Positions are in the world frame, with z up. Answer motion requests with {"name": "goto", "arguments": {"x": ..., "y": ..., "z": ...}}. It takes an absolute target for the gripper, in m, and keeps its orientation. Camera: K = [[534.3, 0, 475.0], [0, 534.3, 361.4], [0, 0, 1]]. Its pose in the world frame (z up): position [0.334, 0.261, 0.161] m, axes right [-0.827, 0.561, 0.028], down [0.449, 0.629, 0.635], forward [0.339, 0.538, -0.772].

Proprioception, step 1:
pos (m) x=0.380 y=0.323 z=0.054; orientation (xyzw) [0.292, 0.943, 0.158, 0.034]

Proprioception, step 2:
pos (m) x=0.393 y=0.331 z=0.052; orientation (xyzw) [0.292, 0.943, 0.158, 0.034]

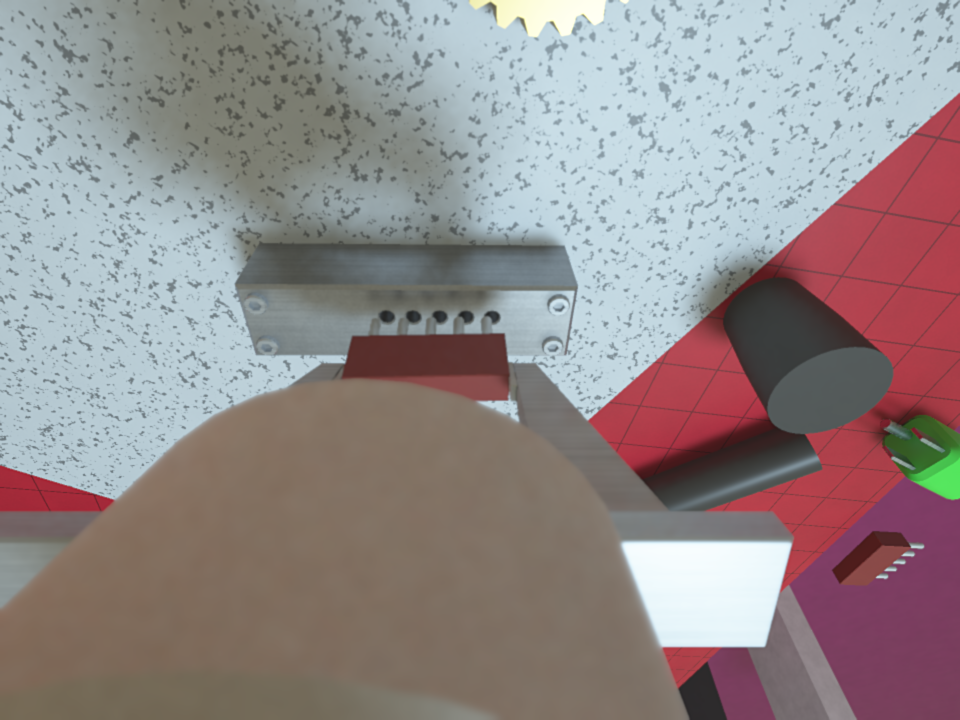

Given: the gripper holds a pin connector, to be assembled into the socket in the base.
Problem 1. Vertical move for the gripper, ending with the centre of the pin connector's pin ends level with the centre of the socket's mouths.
{"name": "goto", "arguments": {"x": 0.393, "y": 0.331, "z": 0.046}}

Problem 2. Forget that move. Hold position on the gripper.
{"name": "goto", "arguments": {"x": 0.393, "y": 0.331, "z": 0.052}}

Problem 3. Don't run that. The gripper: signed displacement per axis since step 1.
x=0.013 y=0.008 z=-0.002
